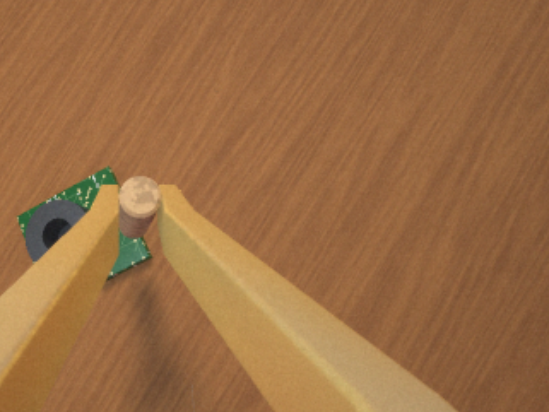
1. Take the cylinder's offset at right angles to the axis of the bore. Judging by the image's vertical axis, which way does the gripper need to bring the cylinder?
Down
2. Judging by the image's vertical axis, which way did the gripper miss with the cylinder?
Up
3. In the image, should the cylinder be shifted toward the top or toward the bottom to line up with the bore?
Toward the bottom
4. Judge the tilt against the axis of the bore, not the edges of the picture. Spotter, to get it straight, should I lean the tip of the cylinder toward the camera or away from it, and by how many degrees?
Toward the camera, 18°
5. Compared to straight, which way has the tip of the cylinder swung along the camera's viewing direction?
Away from the camera
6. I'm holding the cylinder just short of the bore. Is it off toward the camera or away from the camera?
It's off toward the camera.
